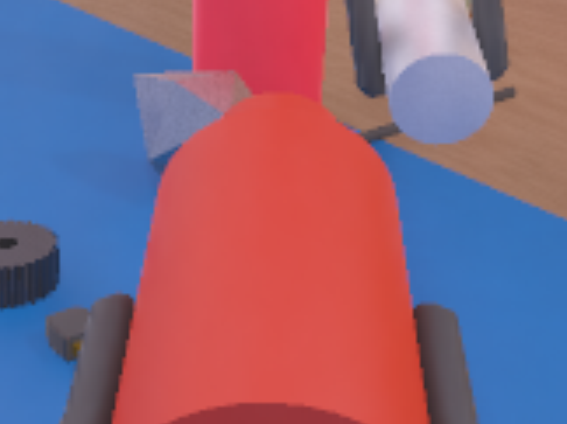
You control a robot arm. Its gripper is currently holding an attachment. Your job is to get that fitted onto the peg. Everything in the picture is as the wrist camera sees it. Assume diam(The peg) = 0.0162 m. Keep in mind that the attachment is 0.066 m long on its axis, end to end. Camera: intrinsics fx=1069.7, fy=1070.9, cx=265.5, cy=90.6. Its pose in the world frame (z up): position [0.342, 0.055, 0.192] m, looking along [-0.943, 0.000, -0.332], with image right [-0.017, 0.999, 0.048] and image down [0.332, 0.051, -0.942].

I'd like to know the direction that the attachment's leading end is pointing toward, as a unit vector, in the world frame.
[-0.99, 0.00, 0.17]
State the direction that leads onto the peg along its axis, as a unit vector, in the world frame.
[-0.99, 0.00, 0.17]
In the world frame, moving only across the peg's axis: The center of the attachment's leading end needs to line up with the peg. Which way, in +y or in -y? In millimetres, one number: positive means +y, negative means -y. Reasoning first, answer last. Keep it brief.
Move right ≈ 25.1 mm, along [0.03, 0.98, 0.18]
Move away from the camera ≈ 1.0 mm, along [-0.16, 0.18, -0.97]
y: 25.1 × 0.98 + 1.0 × 0.18 = 24.8 mm
=> 24.8
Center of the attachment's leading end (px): (278, 151)
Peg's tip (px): (441, 100)
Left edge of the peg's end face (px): (389, 105)
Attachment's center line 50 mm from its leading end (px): (271, 404)
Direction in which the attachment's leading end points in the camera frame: [0.02, -0.48, 0.87]
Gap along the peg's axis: 11.7 mm
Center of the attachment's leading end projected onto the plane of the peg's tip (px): (279, 111)
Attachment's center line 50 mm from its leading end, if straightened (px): (271, 404)
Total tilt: 0°
